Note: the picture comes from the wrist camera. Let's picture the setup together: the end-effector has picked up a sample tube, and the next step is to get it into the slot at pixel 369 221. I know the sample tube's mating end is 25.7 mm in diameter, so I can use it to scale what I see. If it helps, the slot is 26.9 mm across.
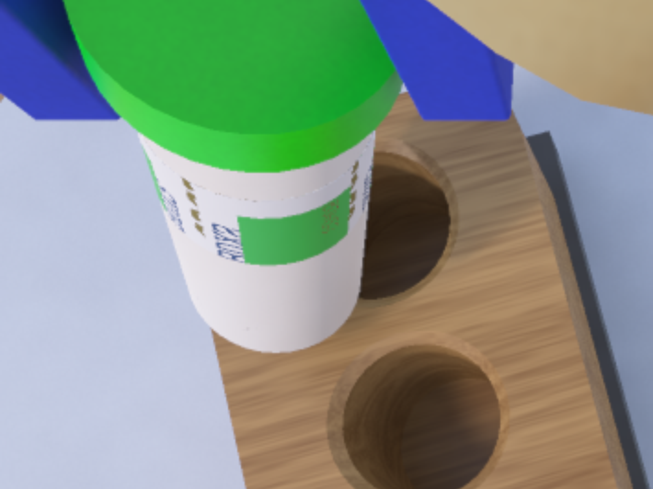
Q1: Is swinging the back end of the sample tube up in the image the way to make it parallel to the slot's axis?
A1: no

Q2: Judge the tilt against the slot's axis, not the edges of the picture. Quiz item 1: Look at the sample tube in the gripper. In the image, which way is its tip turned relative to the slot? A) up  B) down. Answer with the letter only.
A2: B

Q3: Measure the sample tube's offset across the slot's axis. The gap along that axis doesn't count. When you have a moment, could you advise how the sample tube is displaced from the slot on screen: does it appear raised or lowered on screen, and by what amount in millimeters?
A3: Lowered, 13.3 mm

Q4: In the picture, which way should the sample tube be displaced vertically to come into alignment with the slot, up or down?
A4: Up

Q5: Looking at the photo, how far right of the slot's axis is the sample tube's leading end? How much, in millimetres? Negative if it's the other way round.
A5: -10.6

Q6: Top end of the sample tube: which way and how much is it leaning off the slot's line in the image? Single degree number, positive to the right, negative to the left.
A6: 19°

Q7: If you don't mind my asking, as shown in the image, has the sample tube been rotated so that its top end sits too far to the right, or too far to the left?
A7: Its top end sits 19° too far to the right.

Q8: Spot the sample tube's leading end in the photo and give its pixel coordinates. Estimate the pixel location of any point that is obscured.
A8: x=276, y=277

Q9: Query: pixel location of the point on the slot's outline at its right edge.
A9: x=447, y=221

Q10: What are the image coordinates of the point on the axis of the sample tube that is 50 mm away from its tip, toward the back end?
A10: x=261, y=137

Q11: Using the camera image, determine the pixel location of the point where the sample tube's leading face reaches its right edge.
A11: x=351, y=285

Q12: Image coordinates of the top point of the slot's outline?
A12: x=373, y=147

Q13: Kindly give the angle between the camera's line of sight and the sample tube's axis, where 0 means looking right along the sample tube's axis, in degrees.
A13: 20°

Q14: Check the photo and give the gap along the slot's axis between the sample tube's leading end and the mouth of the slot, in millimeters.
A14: 12.2 mm

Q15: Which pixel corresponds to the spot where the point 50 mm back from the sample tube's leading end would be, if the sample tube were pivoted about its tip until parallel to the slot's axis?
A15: x=107, y=166

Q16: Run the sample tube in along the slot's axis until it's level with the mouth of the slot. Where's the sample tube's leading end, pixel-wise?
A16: x=304, y=295
